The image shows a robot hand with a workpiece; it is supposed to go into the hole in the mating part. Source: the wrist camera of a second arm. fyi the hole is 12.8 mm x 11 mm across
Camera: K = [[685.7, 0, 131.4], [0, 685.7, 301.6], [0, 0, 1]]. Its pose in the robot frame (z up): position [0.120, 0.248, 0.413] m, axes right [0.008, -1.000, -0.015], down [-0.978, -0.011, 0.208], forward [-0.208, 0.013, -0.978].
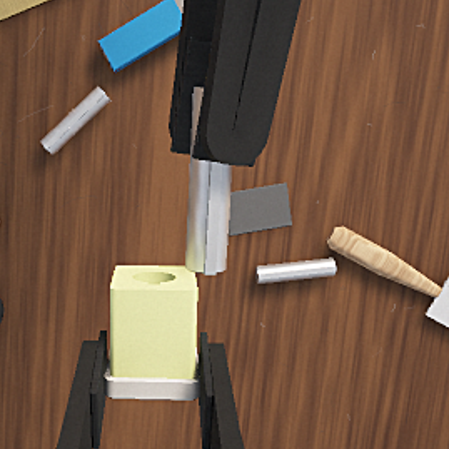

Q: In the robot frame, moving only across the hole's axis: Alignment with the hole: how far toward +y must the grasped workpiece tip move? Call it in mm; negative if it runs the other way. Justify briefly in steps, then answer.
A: Move to the right ≈ -13.2 mm, along [0.00, -1.00, 0.06]
Move further from the camera ≈ -9.2 mm, along [0.08, -0.06, -1.00]
y: -13.2 × -1.0 + -9.2 × -0.06 = 13.8 mm
Final answer: 13.8
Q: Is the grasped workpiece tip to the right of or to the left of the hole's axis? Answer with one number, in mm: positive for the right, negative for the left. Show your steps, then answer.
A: Leading end at (205, 268), hole at (154, 277)
Gap along the axis ≈ 0.3 mm
Pushed straight in, it lands at (205, 269)
Its miss has a component of 50.7 px to the right
Scale that way ≈ 3.86 px/mm
Offset = 50.7 / 3.86 = 13.1 mm
Final answer: 13.1
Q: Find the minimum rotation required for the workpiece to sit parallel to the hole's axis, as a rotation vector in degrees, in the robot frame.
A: [0, 1, 1]
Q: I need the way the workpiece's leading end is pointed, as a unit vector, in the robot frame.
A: [-1.00, 0.02, -0.09]
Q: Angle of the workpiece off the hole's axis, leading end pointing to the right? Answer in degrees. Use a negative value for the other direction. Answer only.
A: -1
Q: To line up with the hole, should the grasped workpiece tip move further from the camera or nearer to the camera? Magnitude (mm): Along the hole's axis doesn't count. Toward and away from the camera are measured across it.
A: nearer, 9.2 mm
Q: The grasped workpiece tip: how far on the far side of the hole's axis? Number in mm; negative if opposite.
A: 9.2
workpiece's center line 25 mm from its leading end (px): (210, 173)
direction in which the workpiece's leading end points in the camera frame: [-0.02, 0.95, 0.30]
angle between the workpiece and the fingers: 7 deg
